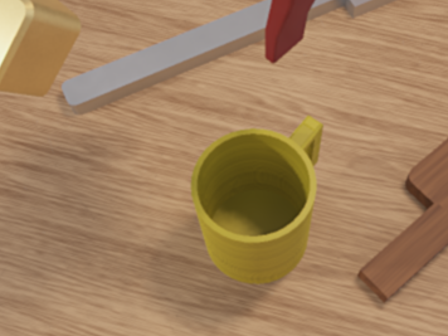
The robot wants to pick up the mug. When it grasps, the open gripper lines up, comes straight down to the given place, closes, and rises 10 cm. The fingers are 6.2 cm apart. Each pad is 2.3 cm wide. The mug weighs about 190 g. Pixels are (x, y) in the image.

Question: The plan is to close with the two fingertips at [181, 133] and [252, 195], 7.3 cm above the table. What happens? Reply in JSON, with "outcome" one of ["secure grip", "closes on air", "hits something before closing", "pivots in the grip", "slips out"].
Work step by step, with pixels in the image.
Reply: Way in: clear.
The fingers overlap it by 1.2 cm from their tips.
Width at the pads: 0.6 cm
Once gripped, the pads press on it about 10° from head-on.
Weight: about 190 g
Center of mass: [261, 207], 3.4 cm horizontally from the middle of where it's gripped
The pads can hold that.
Answer: {"outcome": "secure grip"}
